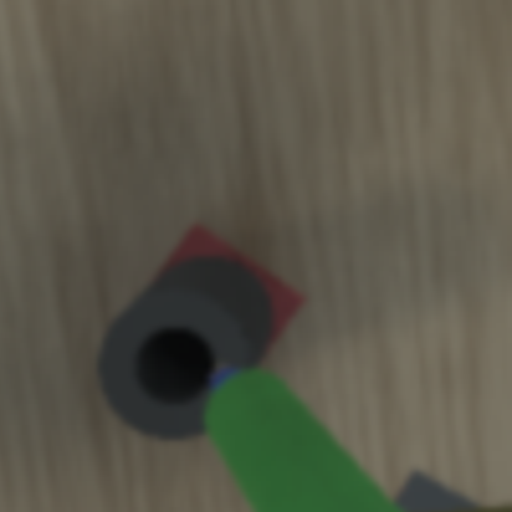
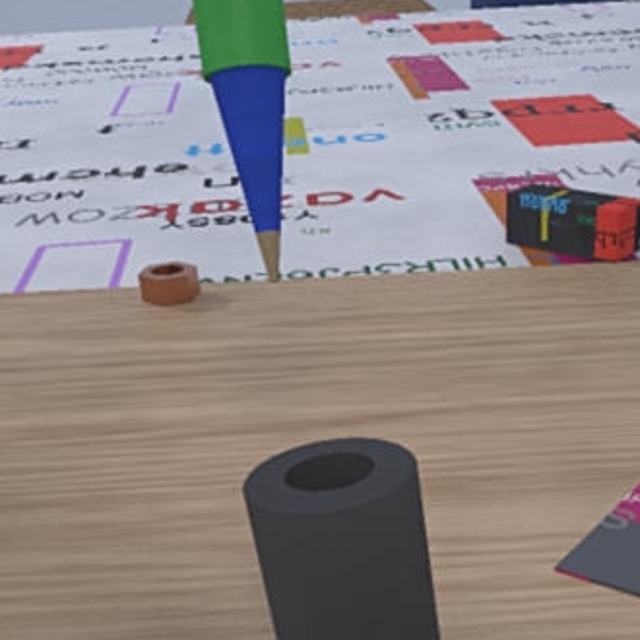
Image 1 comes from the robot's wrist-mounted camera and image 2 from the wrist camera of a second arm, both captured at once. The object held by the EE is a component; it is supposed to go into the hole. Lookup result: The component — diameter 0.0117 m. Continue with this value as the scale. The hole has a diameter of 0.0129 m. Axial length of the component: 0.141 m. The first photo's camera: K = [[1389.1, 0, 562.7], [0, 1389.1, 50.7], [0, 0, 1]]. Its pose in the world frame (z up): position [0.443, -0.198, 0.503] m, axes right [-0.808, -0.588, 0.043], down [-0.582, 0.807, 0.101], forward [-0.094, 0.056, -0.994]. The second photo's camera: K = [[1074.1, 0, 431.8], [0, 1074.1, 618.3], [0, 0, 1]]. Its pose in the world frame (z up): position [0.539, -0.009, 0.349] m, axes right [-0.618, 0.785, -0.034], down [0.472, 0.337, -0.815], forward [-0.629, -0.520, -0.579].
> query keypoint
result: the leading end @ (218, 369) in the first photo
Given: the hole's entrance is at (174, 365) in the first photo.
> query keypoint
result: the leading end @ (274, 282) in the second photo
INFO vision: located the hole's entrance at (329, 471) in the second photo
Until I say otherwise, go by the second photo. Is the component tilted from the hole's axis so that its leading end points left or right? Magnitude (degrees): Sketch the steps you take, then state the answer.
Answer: Leading end at (274, 282)
20 mm back along its center line: (254, 126)
If it were straight, that would be at (244, 124)
The difference has a component of 9.0 px right
At about 7.7 px/mm, that's 9.0 / 7.7 = 1.2 mm
Its back end leans asin(1.2 / 20) = 3° that way, so its leading end points left
=> left, 3 degrees
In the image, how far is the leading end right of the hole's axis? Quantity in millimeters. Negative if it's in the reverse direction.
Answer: -2.8
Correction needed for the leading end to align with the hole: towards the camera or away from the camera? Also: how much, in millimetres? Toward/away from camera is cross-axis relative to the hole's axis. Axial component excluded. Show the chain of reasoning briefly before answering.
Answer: The second photo: leading end at (274, 282), hole at (329, 471)
The first photo: leading end at (218, 369), hole at (174, 365)
Let g be the gap along the axis, d the offset away from the second photo's camera, and s the offset to the right in the second photo
s ≈ -2.8 mm
In the second photo it looks 26.6 mm out along the axis: 0.92 g + 0.39 d = 26.6
In the first photo it looks -2.9 mm out along the axis: 0.28 g - 0.71 d + 0.64 s = -2.9
Solving: g = 24.2 mm, d = 11.1 mm
=> towards, 11.1 mm
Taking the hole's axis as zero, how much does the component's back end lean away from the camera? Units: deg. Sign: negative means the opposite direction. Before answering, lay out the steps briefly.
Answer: If it were straight, the component would be seen about 77° from end-on
It's seen about 94° from end-on
Its back end leans 94 - 77 = 17° away from the camera, so its leading end points towards the camera
=> 17
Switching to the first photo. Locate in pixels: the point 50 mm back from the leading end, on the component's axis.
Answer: (290, 467)
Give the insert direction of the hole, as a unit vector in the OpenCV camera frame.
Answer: [-0.10, -0.02, 0.99]
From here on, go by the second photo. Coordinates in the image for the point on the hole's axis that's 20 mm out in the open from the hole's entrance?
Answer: (304, 331)
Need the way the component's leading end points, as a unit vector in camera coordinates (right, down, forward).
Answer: [0.10, 0.96, 0.25]
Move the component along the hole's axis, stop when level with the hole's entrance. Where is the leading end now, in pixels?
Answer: (305, 445)
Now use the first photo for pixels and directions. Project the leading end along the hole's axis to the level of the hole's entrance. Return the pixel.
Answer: (239, 333)
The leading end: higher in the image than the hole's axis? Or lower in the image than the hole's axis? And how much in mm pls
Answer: higher, 5.0 mm
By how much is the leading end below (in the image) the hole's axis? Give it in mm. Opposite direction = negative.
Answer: -5.0
